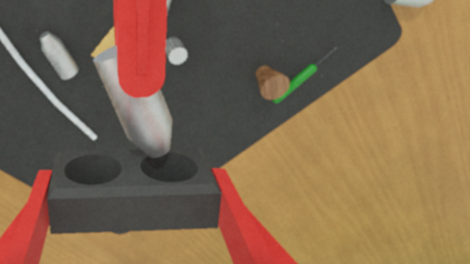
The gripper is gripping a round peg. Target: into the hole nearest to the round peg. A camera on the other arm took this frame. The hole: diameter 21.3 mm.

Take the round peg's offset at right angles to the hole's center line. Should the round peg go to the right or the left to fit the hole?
It should go to the right.
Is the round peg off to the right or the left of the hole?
It's off to the left.
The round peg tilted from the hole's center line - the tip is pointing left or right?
Right
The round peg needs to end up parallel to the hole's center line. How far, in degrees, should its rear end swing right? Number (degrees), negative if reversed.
22
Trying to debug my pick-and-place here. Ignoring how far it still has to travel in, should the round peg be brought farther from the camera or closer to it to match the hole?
Closer
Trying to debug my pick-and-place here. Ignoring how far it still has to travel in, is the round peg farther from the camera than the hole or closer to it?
Farther
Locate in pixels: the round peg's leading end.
(159, 151)
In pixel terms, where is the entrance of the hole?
(169, 166)
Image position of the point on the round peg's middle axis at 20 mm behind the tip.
(139, 105)
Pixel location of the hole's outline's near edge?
(168, 182)
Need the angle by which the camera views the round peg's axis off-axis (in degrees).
63 degrees
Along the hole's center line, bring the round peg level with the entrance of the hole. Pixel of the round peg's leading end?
(158, 161)
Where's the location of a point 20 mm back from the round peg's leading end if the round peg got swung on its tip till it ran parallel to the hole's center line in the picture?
(161, 101)
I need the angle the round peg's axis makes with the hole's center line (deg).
22 degrees
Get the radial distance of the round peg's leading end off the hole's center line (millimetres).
5.2 mm
